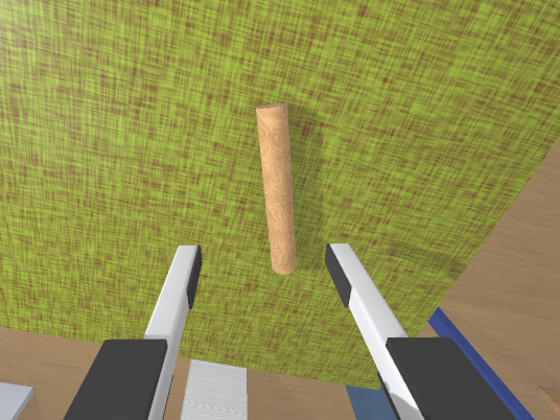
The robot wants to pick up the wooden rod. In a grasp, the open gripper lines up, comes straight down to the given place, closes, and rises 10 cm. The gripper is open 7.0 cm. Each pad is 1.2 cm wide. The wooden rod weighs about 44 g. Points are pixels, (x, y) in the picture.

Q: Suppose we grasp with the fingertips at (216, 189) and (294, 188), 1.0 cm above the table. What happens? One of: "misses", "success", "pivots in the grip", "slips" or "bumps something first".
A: success
